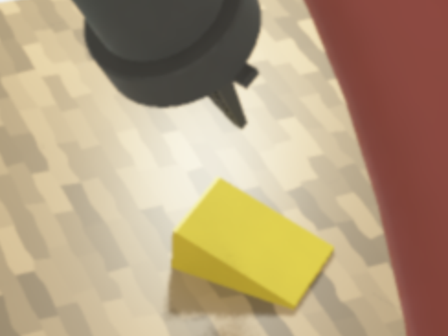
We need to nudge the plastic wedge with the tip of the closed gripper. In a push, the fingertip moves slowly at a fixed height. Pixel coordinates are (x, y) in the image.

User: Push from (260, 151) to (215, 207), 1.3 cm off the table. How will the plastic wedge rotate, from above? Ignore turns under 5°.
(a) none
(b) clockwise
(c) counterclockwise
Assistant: c
